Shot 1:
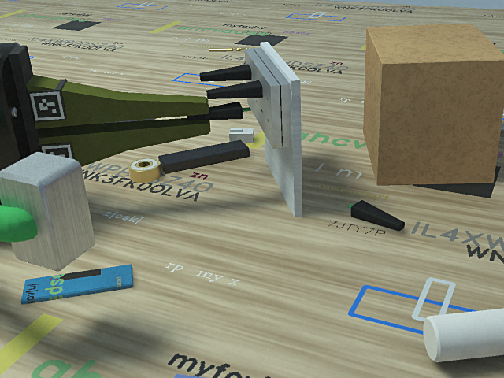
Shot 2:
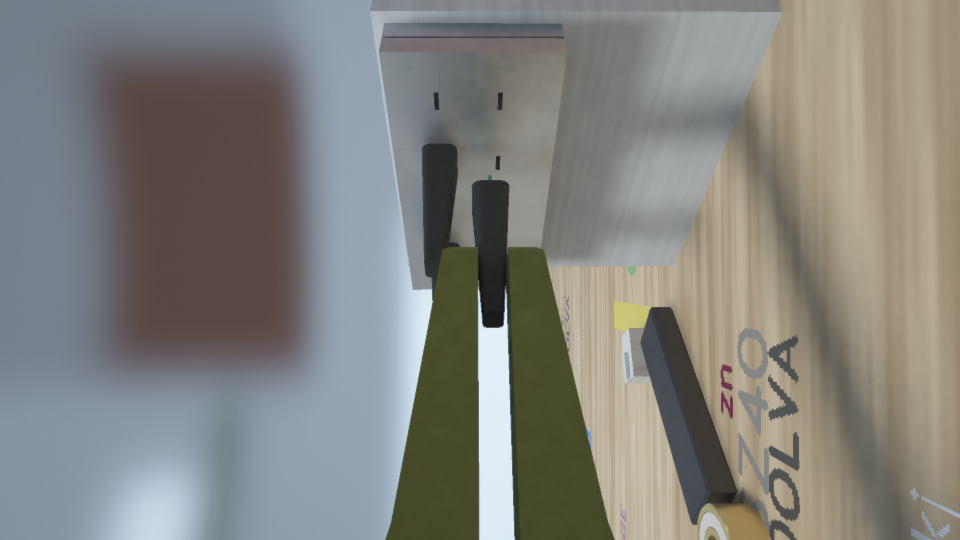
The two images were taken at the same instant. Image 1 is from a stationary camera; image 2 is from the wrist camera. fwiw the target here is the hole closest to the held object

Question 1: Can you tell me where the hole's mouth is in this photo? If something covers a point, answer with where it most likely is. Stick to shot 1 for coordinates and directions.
(261, 110)
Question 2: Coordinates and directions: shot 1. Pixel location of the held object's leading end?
(250, 109)
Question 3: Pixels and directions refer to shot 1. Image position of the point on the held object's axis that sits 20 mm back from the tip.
(215, 112)
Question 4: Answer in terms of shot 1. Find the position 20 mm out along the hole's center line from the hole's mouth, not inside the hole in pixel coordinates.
(227, 114)
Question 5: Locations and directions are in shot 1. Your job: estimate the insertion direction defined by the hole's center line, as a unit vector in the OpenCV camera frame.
[0.98, -0.13, 0.16]
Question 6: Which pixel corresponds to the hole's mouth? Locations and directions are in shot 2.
(497, 163)
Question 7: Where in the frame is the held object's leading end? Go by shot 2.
(489, 181)
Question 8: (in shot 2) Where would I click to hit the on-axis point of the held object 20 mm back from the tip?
(491, 252)
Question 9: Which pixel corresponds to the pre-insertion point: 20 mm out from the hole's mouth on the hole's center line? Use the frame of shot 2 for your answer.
(500, 229)
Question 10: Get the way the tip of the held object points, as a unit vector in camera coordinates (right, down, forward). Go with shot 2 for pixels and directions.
[-0.01, -0.78, 0.62]
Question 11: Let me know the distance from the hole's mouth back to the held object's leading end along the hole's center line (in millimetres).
7
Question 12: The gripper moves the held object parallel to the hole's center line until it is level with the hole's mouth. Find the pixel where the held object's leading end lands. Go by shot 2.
(489, 161)
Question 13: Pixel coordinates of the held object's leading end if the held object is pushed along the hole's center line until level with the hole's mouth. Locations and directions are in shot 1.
(261, 107)
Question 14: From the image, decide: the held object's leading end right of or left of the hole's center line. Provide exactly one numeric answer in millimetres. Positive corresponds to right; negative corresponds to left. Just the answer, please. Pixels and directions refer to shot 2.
-2
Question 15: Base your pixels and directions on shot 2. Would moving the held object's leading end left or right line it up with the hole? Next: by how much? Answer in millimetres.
2 mm right
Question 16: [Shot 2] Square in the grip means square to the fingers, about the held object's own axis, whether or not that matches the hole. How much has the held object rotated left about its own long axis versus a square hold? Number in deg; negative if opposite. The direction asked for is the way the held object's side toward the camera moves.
0
